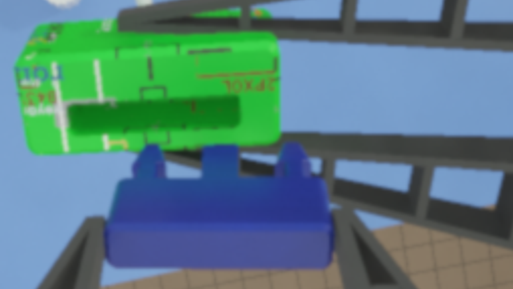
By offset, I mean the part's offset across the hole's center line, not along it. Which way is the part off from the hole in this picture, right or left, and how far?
Right, 15 mm
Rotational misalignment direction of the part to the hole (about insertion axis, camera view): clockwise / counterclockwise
clockwise
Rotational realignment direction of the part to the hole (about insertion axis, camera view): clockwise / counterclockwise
counterclockwise
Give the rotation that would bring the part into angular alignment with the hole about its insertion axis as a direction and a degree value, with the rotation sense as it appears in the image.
anticlockwise 2 deg
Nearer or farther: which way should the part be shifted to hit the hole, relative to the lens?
Nearer
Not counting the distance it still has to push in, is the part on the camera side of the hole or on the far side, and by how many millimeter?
On the far side, 6 mm.
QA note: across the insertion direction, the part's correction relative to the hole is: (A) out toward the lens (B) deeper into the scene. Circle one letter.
A
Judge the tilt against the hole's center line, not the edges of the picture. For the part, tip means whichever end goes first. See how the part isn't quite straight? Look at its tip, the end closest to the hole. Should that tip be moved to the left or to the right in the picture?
Left
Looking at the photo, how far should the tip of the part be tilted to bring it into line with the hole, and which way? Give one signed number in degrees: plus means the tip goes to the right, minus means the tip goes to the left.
-2°
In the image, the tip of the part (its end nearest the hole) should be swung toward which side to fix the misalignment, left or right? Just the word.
left
